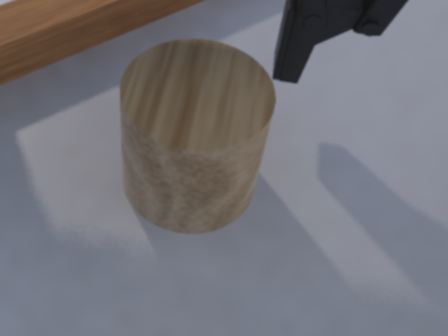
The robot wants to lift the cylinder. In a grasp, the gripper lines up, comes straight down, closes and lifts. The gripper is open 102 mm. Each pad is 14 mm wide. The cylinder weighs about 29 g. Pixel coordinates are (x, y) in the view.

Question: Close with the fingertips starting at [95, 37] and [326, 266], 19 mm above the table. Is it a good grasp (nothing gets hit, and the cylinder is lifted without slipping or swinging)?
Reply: Yes
